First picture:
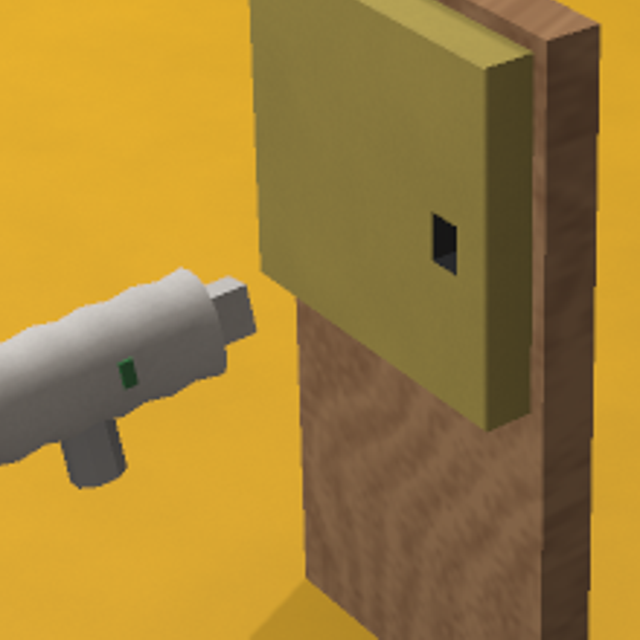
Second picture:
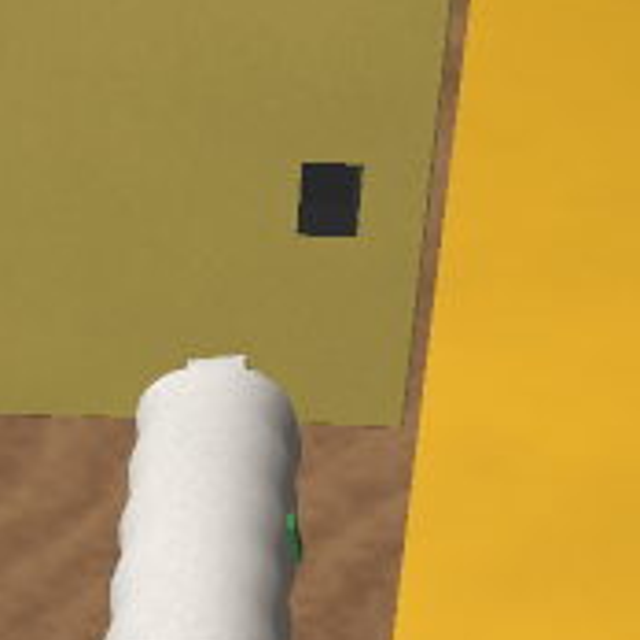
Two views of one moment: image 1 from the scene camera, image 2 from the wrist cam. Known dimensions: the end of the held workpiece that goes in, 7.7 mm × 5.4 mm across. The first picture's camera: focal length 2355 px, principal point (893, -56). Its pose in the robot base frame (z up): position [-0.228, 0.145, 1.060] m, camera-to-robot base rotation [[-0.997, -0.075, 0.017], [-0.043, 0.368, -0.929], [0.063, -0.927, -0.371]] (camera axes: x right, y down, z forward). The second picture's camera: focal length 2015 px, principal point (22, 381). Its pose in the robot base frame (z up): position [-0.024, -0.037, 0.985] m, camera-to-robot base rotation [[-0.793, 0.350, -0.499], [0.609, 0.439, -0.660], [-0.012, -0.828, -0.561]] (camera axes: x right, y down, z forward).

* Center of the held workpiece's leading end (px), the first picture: (243, 303)
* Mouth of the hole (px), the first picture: (444, 243)
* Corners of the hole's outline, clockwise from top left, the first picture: (431, 211), (456, 226), (456, 276), (432, 260)
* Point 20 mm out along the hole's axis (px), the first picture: (329, 287)
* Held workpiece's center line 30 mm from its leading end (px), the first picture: (45, 385)
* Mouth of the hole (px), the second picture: (329, 200)
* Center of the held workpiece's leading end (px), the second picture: (223, 388)
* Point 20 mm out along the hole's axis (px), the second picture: (340, 304)
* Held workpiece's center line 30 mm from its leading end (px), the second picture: (200, 620)
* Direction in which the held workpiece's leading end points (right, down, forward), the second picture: [0.14, -0.63, 0.77]
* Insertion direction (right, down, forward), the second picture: [0.07, -0.56, 0.82]
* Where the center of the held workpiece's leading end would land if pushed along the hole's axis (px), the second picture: (221, 239)
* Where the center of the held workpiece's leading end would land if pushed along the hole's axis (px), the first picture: (402, 245)
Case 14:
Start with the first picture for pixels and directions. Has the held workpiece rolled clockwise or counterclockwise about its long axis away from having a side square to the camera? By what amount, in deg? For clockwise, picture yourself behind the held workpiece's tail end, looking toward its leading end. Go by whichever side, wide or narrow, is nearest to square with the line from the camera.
Clockwise, 23°
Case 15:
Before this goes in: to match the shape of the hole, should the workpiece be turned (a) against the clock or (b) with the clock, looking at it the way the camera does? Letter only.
b
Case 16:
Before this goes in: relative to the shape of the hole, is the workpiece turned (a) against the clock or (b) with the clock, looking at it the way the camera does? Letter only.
a
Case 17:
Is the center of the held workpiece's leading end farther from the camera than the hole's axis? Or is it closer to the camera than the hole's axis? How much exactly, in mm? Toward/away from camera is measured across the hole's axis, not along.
Farther, 12 mm
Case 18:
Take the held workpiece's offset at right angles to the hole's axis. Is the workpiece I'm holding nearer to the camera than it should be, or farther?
It's farther than it should be.
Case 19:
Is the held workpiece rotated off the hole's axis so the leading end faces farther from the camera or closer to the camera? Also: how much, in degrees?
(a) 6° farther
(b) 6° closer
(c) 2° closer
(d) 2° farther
b
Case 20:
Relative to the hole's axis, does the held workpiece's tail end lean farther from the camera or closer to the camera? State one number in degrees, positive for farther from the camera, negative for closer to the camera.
6
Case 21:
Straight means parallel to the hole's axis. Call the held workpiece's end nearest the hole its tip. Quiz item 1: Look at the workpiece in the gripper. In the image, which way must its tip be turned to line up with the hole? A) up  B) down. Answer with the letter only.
B
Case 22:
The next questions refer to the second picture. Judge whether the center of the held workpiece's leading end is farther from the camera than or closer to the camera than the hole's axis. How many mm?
Farther, 4 mm
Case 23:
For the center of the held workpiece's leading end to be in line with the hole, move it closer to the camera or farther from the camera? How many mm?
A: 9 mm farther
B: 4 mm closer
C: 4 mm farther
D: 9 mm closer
B
